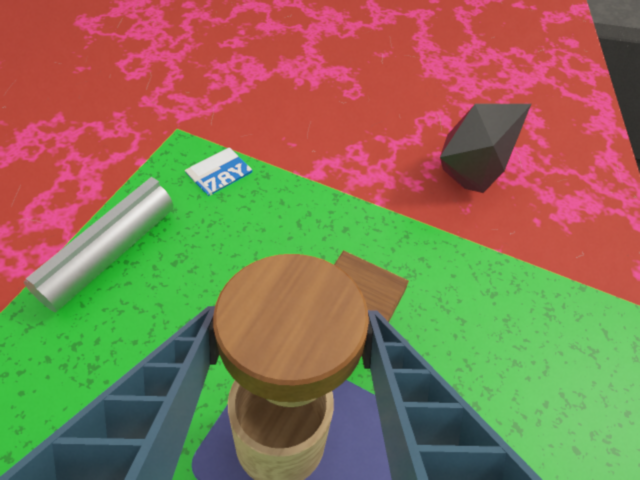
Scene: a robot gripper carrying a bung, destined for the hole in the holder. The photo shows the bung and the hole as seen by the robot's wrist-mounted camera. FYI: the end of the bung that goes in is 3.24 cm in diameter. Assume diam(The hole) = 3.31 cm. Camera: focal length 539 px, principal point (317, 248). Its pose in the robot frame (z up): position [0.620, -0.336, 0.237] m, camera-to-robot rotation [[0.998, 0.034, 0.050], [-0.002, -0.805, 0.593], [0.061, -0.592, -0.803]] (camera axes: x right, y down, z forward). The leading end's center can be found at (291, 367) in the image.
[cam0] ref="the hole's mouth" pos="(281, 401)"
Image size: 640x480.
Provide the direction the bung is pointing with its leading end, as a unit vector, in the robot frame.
[0.02, -0.06, -1.00]

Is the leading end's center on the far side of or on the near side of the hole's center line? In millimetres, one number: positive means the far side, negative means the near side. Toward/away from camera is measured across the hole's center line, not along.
5

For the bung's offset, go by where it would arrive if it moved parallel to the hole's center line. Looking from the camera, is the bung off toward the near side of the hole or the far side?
Far side

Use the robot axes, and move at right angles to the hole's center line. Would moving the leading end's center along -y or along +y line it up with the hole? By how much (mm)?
5 mm -y

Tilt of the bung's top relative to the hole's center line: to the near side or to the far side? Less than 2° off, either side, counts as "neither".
Far side

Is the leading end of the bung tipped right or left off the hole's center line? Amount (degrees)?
1° right

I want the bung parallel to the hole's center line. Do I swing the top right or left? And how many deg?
1° right

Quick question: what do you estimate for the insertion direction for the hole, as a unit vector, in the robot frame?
[0.00, 0.00, -1.00]

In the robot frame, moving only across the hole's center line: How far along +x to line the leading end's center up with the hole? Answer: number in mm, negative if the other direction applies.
-3

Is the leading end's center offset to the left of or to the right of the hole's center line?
Right

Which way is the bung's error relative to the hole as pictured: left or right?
Right

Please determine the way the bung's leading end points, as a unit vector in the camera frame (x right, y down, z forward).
[-0.04, 0.64, 0.77]

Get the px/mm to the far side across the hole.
2.7

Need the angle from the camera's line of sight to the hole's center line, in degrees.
21

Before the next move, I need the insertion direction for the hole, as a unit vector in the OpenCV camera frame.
[-0.06, 0.59, 0.80]

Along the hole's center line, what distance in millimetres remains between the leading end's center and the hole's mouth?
17 mm

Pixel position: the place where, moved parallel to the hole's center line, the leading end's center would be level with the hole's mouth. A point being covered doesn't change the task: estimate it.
(290, 387)
